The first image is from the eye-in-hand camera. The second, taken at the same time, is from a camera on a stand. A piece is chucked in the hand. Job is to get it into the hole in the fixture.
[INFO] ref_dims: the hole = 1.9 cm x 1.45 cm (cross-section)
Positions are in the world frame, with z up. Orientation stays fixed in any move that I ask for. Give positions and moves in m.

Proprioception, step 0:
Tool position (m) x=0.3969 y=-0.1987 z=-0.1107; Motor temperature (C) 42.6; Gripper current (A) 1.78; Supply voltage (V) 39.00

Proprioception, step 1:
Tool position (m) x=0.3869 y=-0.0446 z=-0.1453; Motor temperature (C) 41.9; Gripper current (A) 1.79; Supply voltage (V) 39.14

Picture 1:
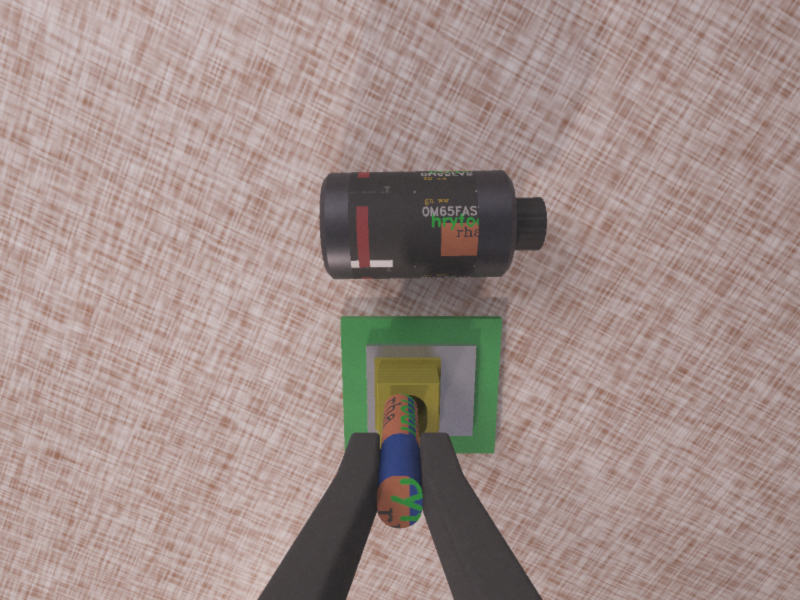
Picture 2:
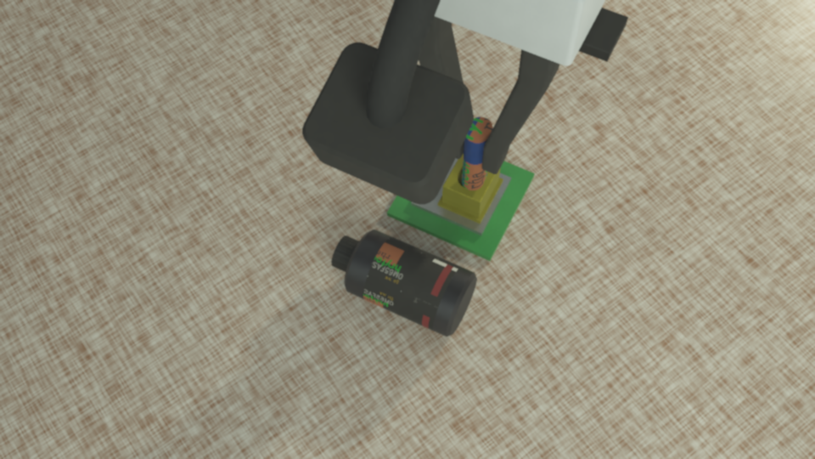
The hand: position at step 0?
x=0.3969 y=-0.1987 z=-0.1107

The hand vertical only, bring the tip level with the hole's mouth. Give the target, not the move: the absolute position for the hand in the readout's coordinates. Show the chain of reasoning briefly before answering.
Now at x=0.3869 y=-0.0446 z=-0.1453
Move by x=0.0000 y=0.0000 z=-0.0036
x: 0.3869 + 0.0000 = 0.3869
y: -0.0446 + 0.0000 = -0.0446
z: -0.1453 - 0.0036 = -0.1489
Answer: x=0.3869 y=-0.0446 z=-0.1489

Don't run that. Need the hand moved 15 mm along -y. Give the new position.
x=0.3869 y=-0.0596 z=-0.1453
